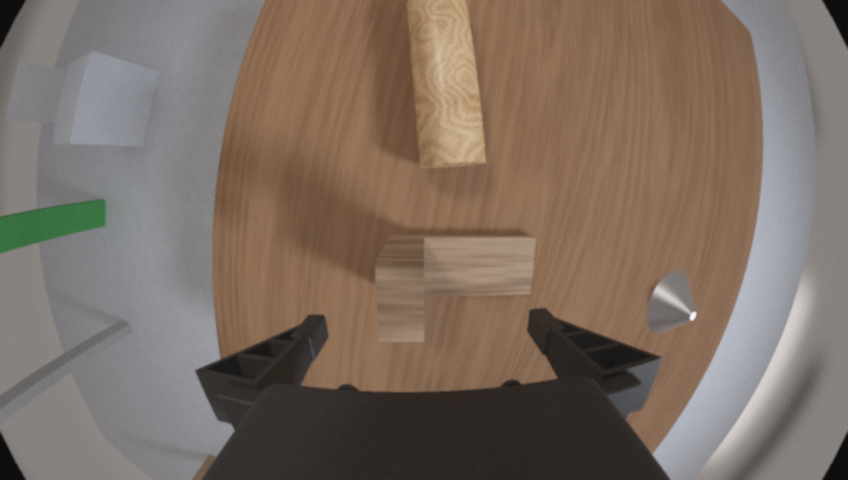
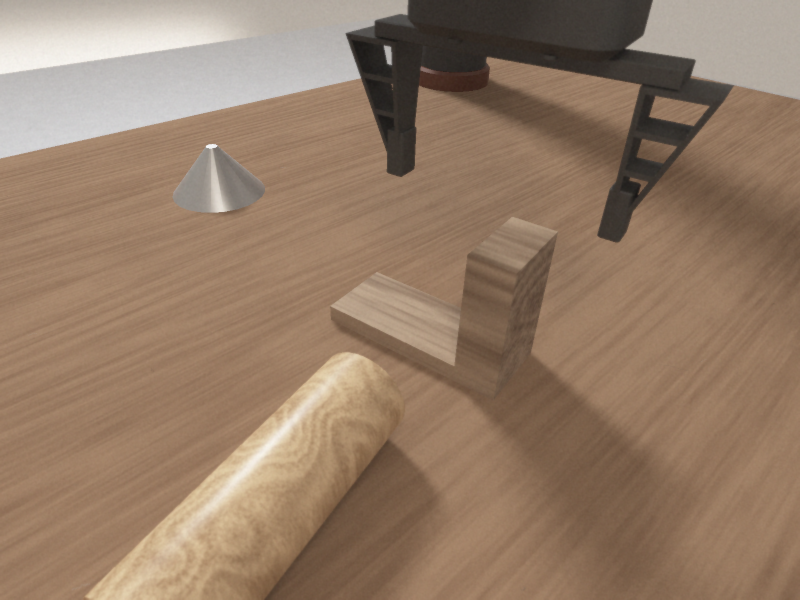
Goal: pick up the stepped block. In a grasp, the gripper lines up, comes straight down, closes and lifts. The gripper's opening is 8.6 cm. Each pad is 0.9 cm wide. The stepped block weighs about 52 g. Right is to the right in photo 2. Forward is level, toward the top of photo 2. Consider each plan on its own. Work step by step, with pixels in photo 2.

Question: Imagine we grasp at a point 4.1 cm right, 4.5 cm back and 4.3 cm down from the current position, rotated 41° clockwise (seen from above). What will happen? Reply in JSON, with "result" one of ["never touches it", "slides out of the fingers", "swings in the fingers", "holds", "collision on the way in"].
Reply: Open fingertips: (550, 291) and (674, 438)
Their height above the table: 4.0 cm
Way in: a finger hits the stepped block at (551, 236).
Answer: {"result": "collision on the way in"}

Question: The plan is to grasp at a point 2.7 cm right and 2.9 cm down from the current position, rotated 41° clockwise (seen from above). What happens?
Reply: Open fingertips: (508, 216) and (602, 320)
Their height above the table: 5.3 cm
Way in: clear.
The fingers overlap it by 1.6 cm from their tips.
They meet a corner or a slope.
That's too steep for friction to hold.
Answer: It slips out as the fingers close.

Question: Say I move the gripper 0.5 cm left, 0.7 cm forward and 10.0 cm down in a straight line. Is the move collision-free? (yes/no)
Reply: Path of the gripper's tip: (496, 199) to (461, 366)
Height above the table: 8.3 cm to -1.7 cm
After 7.0 cm, the body of the gripper hits the stepped block at (553, 236).
Answer: no
